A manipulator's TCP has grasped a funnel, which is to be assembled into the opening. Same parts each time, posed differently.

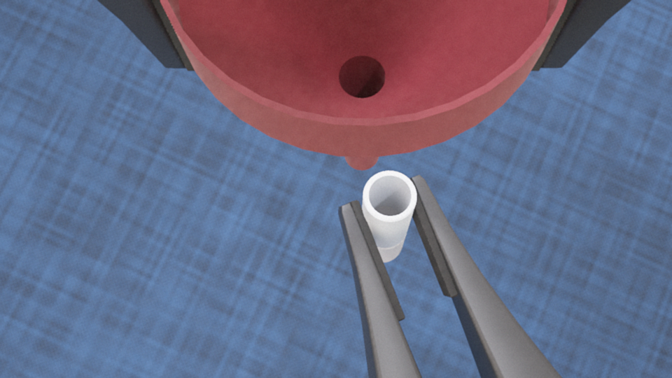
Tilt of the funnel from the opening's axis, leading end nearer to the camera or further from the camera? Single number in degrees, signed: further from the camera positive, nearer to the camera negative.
2
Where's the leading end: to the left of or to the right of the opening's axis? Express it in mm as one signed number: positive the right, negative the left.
-7.7
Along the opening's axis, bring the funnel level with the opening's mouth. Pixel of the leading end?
(359, 194)

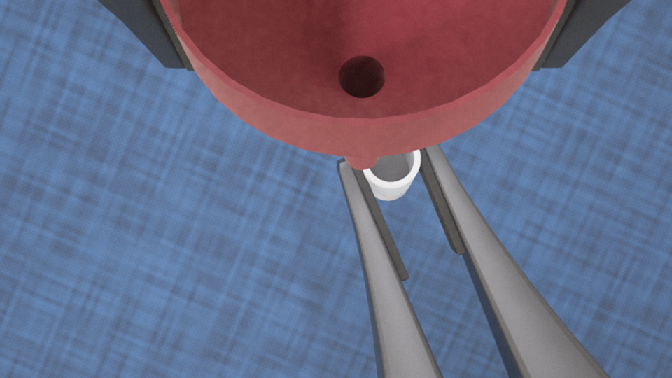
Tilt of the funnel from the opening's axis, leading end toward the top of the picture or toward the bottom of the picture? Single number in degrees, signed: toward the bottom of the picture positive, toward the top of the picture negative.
12
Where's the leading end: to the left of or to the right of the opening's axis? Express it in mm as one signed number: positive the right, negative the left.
-6.5
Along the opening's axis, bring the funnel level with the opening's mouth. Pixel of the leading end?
(362, 158)

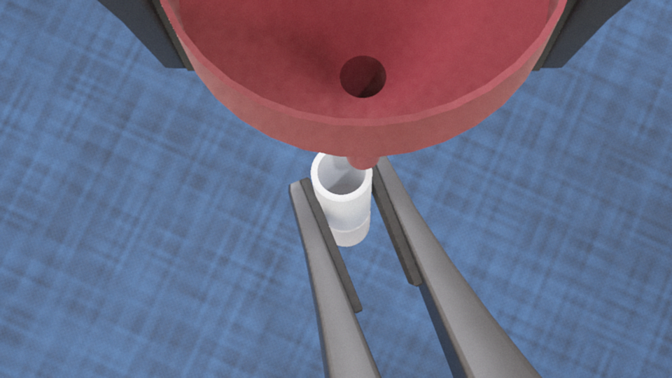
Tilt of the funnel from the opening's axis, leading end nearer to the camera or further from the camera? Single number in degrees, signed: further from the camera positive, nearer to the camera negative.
0
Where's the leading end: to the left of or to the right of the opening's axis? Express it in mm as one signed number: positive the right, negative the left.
4.9
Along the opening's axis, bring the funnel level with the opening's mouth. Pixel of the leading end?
(363, 160)

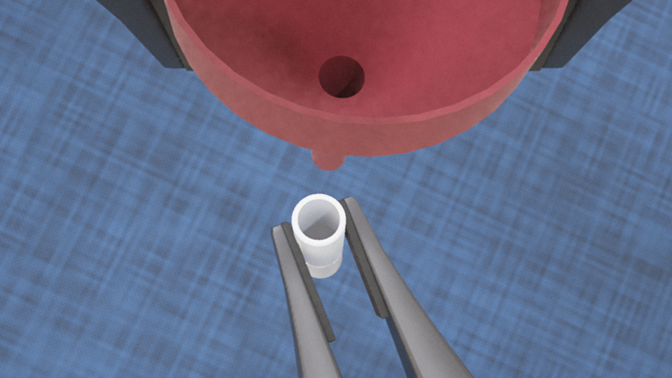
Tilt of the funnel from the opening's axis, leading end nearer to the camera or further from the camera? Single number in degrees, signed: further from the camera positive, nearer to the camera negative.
0
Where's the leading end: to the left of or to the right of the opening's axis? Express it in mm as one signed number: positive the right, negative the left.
2.6
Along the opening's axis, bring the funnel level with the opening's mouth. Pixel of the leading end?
(328, 193)

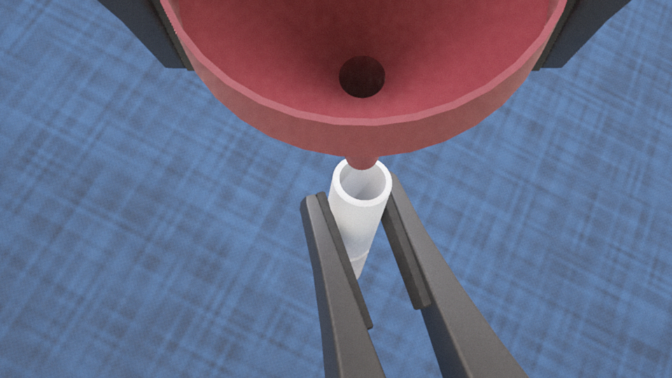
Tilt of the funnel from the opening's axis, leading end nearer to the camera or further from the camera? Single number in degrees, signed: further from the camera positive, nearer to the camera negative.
15
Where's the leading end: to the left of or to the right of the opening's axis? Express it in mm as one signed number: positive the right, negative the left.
-1.8
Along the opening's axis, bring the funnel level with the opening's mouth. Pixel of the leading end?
(355, 176)

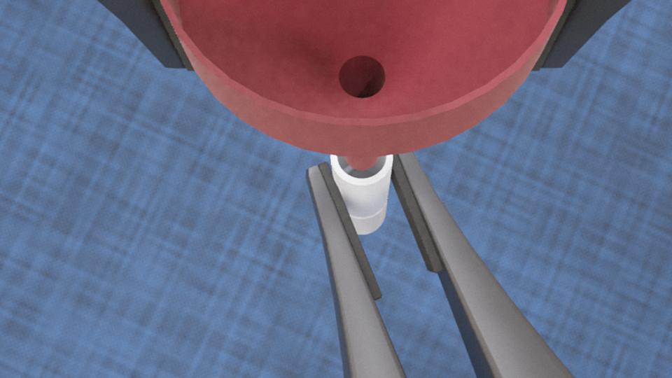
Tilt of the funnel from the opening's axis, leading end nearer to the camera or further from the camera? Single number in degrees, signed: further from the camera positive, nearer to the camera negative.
0
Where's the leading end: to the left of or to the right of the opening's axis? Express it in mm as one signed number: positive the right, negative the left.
0.0
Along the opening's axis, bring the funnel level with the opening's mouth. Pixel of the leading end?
(361, 154)

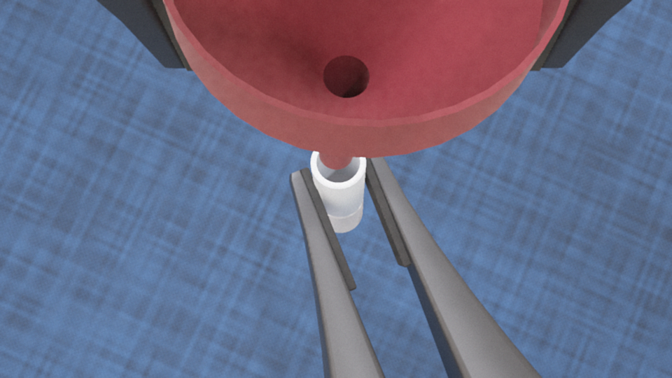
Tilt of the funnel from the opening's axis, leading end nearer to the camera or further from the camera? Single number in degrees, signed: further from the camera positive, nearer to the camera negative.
0
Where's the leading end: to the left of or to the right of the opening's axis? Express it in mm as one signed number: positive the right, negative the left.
-0.4
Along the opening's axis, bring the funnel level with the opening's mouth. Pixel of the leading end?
(337, 181)

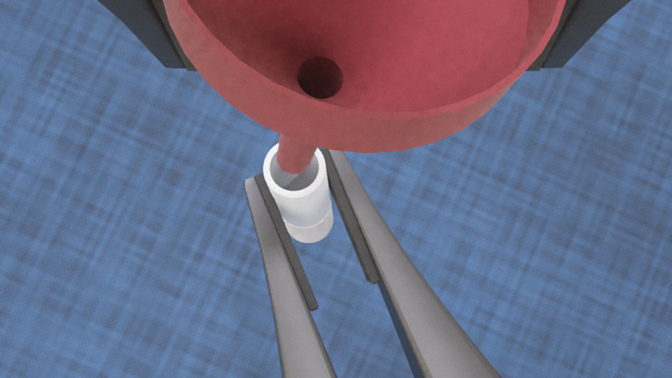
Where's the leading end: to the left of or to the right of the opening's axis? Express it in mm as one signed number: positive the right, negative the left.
0.4
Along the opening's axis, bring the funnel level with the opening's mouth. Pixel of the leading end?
(294, 161)
